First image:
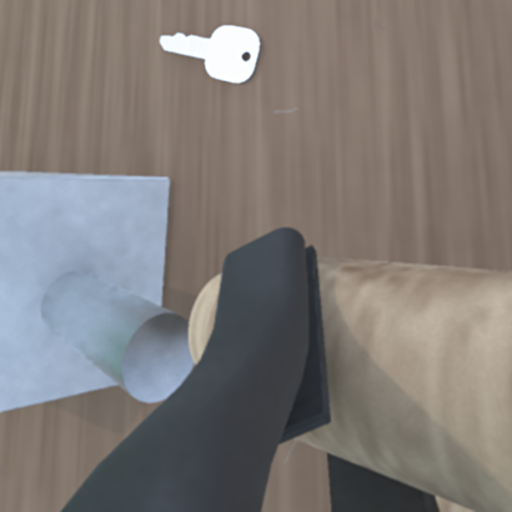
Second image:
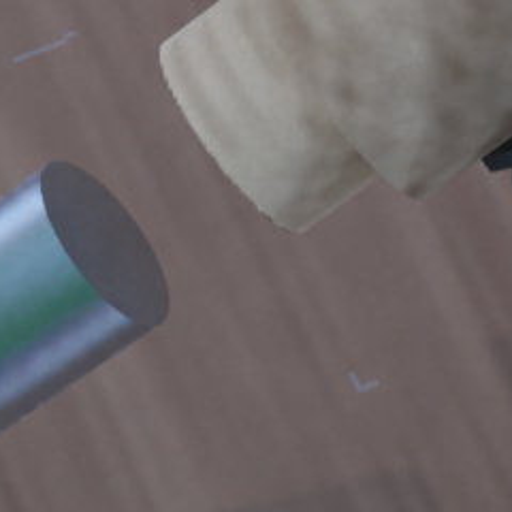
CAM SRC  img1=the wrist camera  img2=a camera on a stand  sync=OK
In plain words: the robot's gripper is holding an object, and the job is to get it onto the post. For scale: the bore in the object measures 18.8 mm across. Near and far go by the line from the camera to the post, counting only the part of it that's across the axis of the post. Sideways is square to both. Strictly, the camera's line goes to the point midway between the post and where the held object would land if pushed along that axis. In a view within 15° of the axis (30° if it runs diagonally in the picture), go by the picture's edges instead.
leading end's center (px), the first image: (230, 324)
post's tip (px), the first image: (161, 356)
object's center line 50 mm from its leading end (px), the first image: (423, 367)
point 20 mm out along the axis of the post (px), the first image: (207, 385)
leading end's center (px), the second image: (232, 139)
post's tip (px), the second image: (106, 243)
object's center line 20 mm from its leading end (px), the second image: (394, 19)
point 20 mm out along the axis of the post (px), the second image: (269, 128)
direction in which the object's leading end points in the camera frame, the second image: [-0.81, 0.55, 0.22]
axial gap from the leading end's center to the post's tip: 12 mm
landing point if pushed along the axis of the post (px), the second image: (140, 203)
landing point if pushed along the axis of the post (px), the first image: (202, 312)
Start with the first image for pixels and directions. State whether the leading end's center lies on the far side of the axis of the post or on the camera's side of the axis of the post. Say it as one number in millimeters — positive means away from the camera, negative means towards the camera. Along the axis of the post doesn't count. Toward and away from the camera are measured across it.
5
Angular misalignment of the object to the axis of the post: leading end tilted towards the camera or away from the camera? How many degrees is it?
towards, 1.9°
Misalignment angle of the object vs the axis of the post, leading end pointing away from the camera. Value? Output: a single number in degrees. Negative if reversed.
-1.9
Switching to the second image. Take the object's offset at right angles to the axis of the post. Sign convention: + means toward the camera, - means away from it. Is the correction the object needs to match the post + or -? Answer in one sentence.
The correction is +.
